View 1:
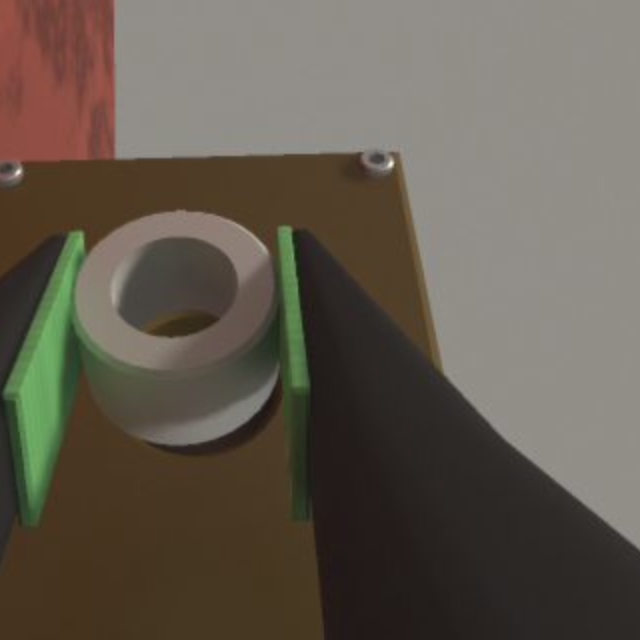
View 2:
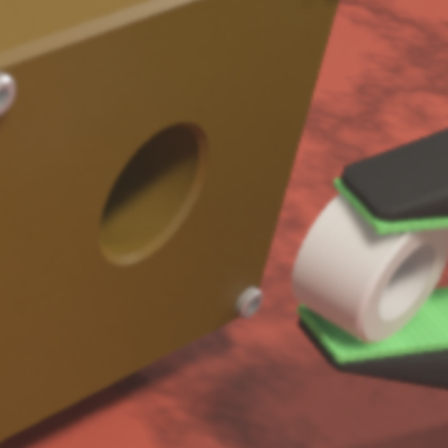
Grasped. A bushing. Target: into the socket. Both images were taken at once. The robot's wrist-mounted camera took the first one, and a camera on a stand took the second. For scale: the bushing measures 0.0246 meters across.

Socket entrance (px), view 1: (196, 377)
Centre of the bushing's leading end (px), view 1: (183, 356)
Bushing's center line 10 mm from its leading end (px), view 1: (177, 308)
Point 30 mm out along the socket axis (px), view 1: (183, 256)
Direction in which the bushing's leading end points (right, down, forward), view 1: [0.03, 0.72, 0.69]
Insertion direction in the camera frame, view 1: [0.03, 0.72, 0.69]
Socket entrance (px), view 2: (154, 194)
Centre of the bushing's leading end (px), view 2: (338, 242)
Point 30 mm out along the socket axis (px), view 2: (288, 275)
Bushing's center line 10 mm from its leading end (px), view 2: (385, 269)
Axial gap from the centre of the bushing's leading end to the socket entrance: 28.8 mm
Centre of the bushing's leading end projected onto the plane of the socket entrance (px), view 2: (211, 167)
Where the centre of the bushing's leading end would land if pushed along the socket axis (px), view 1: (196, 467)
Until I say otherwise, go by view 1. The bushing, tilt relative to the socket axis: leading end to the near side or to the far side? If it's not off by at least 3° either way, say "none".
none
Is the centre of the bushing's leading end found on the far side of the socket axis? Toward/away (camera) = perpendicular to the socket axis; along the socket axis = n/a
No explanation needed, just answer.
No
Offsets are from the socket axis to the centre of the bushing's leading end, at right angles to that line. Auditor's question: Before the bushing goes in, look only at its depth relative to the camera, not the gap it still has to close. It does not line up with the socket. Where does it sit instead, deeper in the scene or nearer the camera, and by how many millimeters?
Nearer the camera, 15.4 mm
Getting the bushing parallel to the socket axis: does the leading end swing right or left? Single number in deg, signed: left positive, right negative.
0
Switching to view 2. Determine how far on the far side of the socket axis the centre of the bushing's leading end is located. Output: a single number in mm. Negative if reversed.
12.5
